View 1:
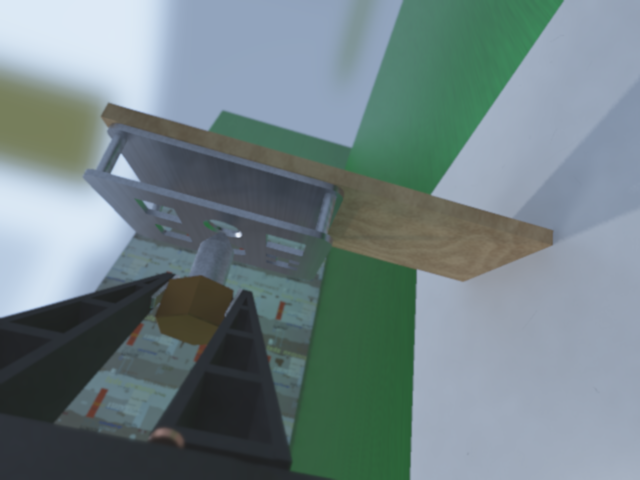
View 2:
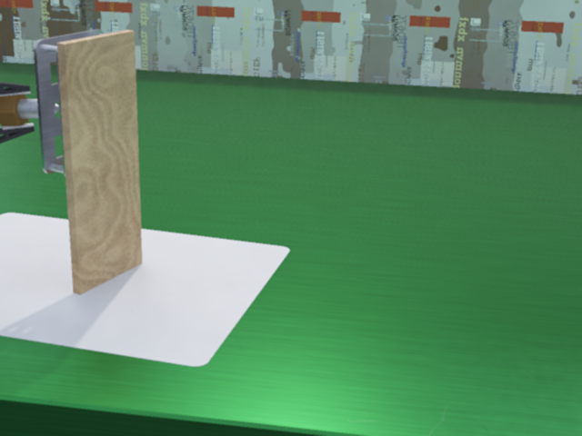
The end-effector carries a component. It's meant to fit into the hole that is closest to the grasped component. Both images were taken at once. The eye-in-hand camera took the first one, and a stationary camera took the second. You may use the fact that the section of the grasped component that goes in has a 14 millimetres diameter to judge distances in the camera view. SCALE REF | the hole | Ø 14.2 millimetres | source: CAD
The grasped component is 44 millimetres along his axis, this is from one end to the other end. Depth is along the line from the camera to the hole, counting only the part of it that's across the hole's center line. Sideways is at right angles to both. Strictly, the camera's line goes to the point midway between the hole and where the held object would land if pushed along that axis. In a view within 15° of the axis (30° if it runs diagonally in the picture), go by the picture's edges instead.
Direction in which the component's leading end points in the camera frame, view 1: [0.08, -0.77, 0.64]
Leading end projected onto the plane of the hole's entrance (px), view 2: [60, 108]
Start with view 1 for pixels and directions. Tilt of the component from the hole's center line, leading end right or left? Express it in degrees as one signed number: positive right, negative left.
-1
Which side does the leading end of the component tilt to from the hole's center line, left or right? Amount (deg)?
Left, 1 degree
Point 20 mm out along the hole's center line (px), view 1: [206, 273]
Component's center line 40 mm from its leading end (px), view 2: [8, 109]
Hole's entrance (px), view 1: [222, 228]
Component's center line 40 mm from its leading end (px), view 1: [194, 320]
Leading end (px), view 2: [58, 108]
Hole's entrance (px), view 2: [58, 108]
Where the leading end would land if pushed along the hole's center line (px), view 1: [223, 230]
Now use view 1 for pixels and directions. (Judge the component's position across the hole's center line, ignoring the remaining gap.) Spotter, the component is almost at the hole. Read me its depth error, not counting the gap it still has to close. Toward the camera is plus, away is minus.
-2.0 mm
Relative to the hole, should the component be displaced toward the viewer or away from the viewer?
Toward the viewer
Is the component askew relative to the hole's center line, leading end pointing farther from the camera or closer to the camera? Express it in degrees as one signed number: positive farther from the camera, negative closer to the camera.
21
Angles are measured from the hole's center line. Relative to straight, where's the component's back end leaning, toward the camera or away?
It's leaning toward the camera.
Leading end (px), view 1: [222, 234]
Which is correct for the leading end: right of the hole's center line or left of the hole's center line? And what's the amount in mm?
Right, 0.6 mm
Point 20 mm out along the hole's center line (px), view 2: [38, 104]
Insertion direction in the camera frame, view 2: [0.86, 0.20, -0.47]
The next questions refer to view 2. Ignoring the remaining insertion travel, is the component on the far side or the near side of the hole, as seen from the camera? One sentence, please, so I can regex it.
It is on the far side.
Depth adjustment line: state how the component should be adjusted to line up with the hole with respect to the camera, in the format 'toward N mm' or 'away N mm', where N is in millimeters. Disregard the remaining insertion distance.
toward 2.0 mm
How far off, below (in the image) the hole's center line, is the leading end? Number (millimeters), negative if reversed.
-0.5
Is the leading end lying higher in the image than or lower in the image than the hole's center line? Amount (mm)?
Higher, 0.5 mm
